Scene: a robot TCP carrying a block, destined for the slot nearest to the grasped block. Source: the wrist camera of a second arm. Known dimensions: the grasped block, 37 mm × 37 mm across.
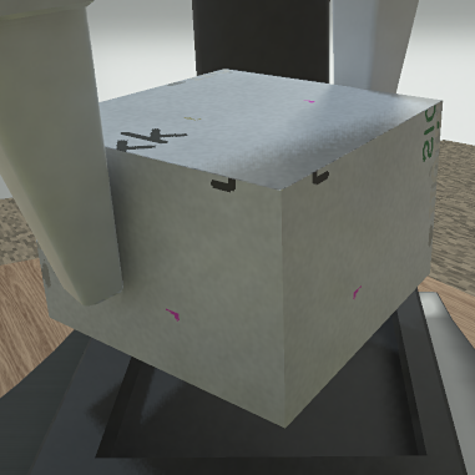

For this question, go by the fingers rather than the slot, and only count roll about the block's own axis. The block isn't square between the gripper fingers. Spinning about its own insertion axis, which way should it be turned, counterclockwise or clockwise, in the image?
clockwise

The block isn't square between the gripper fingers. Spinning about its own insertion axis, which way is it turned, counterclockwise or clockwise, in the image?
counterclockwise

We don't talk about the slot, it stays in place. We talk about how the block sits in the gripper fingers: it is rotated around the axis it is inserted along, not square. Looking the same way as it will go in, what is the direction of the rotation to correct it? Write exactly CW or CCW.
CW

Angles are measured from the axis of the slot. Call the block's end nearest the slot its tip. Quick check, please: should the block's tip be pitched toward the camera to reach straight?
No

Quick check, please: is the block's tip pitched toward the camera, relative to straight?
Yes

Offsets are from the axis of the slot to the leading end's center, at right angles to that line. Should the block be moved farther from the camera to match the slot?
Yes

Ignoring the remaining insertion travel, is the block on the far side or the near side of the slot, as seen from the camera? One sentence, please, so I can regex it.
It is on the near side.

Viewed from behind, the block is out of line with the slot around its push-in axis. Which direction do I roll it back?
Counterclockwise

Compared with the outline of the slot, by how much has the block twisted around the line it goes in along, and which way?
Clockwise, 33.0°.

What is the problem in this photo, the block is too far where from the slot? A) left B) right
A
